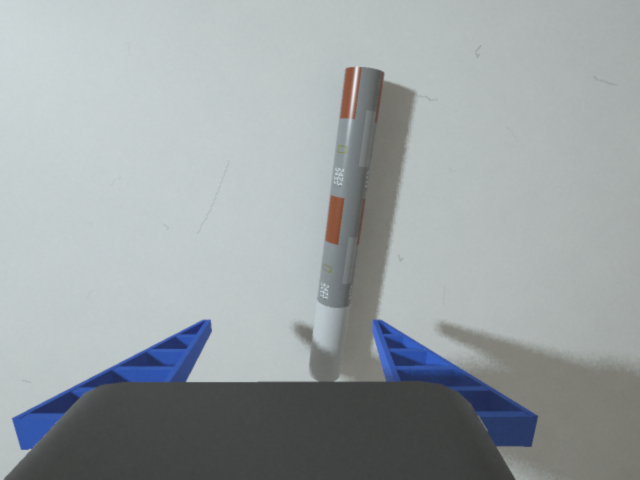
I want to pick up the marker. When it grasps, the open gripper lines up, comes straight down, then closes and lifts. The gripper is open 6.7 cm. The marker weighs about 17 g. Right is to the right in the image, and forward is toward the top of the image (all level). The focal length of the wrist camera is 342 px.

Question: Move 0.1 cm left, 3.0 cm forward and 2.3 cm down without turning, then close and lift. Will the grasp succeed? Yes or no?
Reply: Yes

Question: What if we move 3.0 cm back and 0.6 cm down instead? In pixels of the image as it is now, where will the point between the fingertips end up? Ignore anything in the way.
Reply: [294, 377]

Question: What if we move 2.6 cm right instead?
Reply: [354, 325]
